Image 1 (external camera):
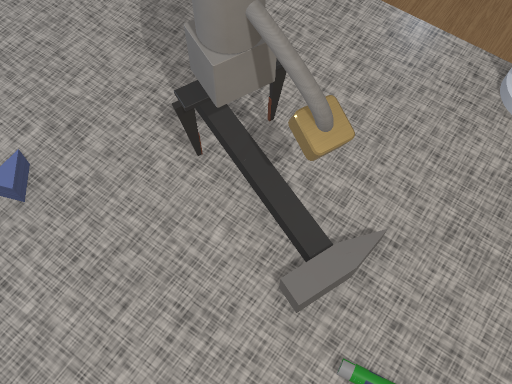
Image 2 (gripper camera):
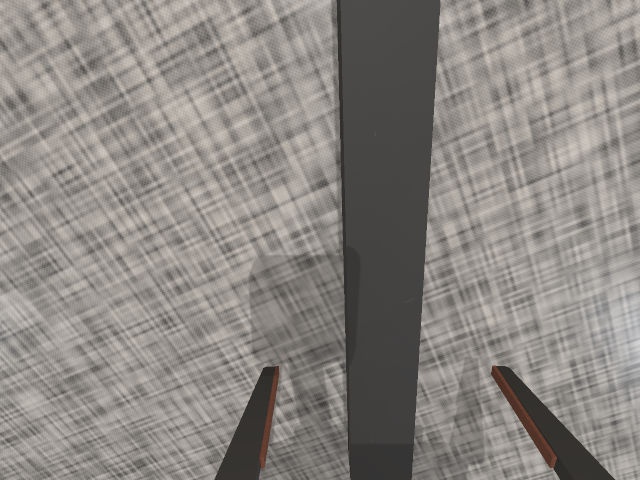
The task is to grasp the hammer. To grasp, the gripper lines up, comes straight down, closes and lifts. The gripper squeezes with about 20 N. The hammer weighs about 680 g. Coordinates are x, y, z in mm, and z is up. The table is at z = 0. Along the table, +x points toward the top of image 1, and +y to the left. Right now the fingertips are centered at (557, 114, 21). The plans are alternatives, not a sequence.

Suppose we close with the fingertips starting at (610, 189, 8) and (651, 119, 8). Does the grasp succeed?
No.

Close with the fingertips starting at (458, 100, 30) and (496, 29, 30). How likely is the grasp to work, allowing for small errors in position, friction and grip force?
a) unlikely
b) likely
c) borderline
a

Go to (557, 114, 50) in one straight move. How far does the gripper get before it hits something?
All the way
